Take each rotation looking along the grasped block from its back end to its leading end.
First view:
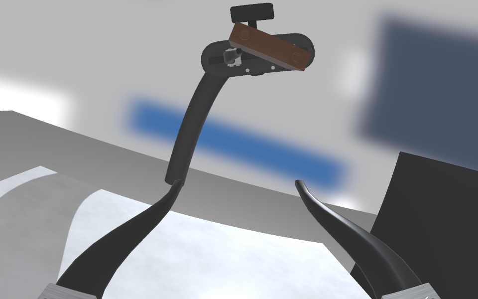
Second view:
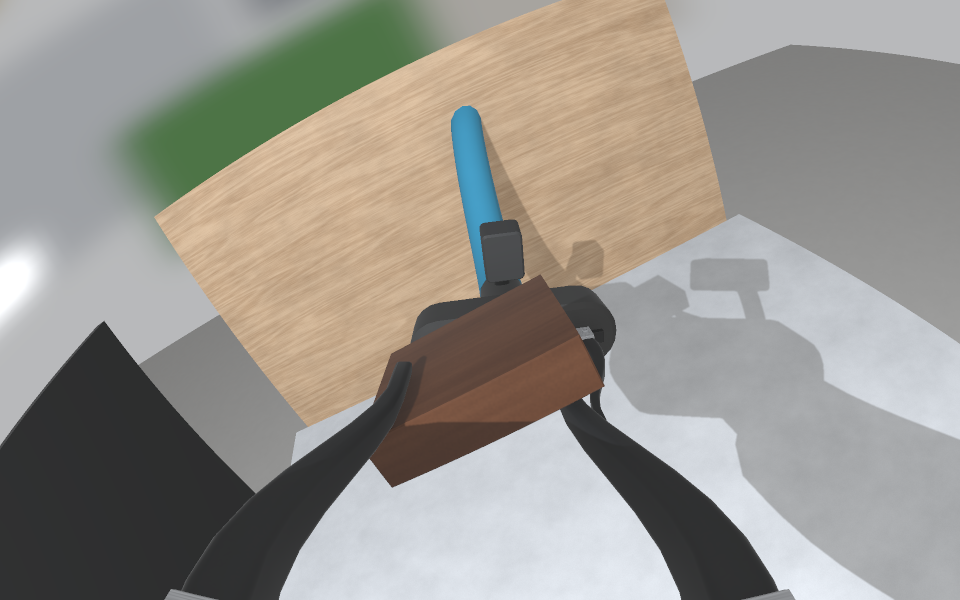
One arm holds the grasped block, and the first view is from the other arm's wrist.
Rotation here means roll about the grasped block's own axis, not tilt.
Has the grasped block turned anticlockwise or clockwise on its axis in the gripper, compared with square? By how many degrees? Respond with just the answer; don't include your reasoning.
Anticlockwise, 29°
